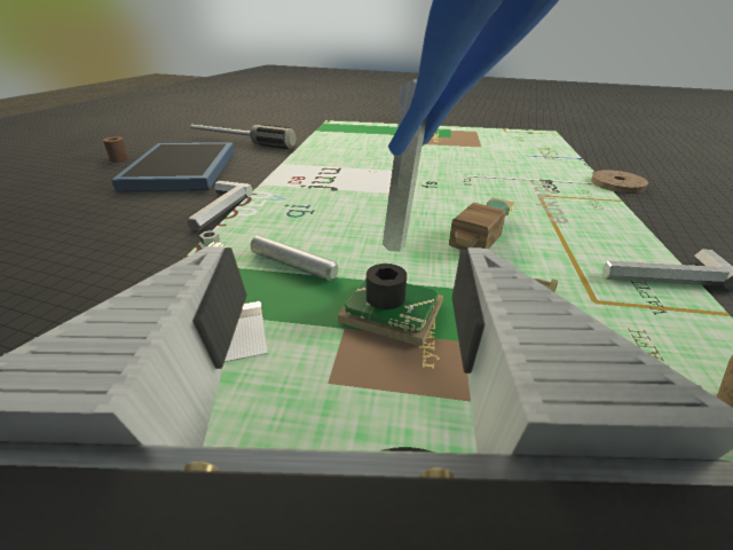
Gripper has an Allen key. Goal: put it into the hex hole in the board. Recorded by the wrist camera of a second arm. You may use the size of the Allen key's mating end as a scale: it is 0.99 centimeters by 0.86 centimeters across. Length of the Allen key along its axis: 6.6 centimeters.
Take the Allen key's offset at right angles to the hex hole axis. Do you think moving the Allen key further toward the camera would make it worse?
No
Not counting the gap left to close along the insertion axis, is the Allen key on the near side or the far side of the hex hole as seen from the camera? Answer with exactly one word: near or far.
far
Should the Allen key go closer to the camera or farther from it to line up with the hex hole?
Closer
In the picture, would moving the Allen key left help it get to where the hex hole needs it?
Yes
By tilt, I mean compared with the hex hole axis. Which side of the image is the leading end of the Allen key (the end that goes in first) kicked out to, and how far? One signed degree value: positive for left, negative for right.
5°
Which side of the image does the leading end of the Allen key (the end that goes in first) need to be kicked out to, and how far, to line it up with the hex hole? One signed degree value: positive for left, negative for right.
-5°
